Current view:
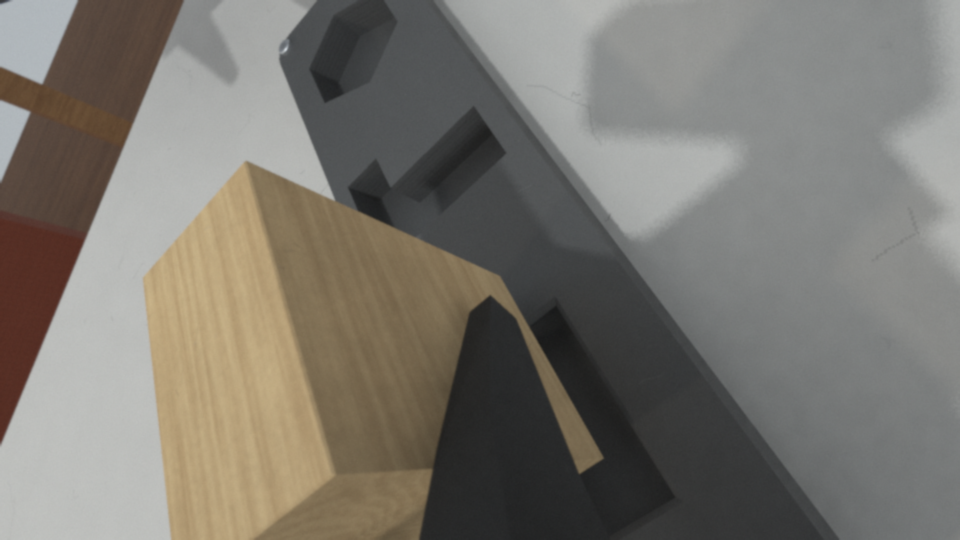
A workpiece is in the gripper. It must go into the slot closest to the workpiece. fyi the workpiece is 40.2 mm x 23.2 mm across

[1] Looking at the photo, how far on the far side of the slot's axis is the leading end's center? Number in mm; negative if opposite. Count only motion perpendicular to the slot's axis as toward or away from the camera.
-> 7.6
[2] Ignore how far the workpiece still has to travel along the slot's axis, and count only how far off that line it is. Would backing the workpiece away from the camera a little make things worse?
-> Yes
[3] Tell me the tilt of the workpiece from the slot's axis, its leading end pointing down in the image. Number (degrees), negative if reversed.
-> 0.5
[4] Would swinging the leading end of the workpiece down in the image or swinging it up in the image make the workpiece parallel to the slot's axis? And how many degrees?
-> up, 0.5 deg
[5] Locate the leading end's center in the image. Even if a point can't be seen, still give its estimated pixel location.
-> (501, 391)
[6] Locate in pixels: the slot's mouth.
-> (556, 425)
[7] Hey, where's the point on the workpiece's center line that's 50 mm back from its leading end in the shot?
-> (283, 361)
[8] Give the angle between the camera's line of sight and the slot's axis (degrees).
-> 26.0 deg
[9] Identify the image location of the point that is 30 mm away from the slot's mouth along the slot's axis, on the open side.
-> (469, 422)
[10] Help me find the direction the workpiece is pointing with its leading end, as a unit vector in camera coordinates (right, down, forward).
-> [0.55, 0.26, 0.79]
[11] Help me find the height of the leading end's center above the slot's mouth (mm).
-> 9.1 mm
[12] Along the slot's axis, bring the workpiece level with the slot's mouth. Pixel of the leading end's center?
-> (524, 394)
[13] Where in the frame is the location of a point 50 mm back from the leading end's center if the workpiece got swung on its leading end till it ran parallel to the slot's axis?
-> (283, 365)
